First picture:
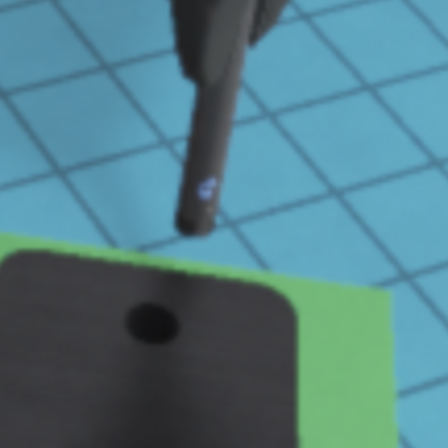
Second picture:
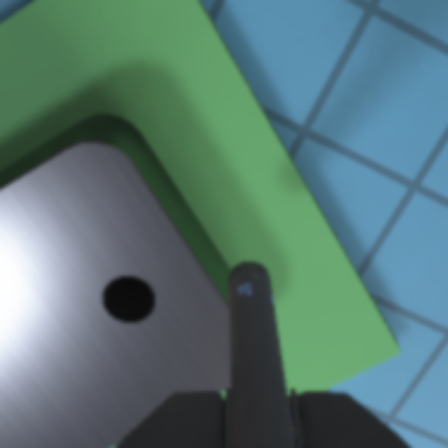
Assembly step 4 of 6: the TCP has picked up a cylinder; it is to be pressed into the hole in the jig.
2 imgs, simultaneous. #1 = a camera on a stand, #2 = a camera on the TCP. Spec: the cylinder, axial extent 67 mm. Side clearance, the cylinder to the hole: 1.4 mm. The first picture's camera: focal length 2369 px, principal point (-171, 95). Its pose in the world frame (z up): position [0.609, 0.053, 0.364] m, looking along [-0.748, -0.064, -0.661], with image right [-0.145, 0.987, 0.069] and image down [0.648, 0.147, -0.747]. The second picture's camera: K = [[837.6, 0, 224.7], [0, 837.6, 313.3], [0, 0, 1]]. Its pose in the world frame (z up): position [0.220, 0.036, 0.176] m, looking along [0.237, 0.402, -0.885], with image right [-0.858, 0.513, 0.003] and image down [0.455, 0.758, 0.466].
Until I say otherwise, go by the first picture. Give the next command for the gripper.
Swing the cylinder's rear end 3° right, pivoting on its tip. Shift the cylinder 0.0037 m left and 0.0252 m toward the camera. Then slide it straight in.

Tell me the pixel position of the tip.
(193, 229)

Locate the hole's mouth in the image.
(151, 324)

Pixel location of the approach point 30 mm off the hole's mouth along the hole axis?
(176, 216)

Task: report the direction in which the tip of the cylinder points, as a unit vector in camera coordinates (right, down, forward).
[-0.03, 0.77, 0.63]

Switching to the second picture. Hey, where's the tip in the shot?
(249, 278)

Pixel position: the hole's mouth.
(128, 299)

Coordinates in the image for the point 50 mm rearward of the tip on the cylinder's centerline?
(260, 411)

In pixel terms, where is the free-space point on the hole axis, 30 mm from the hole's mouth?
(111, 377)

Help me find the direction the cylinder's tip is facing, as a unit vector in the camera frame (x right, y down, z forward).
[-0.01, -0.42, 0.91]

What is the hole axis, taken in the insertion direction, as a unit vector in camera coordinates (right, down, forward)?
[0.00, -0.47, 0.88]

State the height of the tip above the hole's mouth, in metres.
0.0042 m

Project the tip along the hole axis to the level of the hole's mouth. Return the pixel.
(248, 269)

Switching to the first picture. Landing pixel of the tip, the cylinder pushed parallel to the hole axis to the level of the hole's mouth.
(189, 243)
